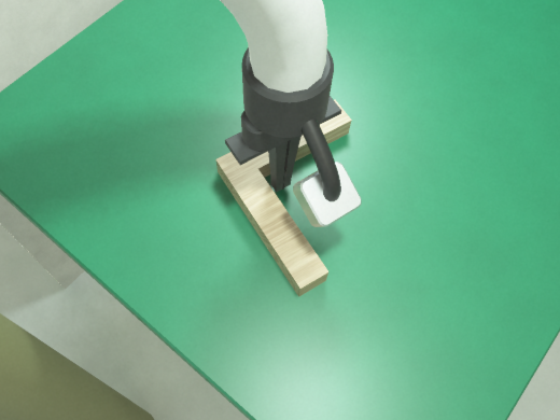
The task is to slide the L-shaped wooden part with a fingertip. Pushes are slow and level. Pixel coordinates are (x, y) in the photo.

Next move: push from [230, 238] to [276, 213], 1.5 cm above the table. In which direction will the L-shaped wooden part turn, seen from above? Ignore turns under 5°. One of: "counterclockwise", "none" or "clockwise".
counterclockwise
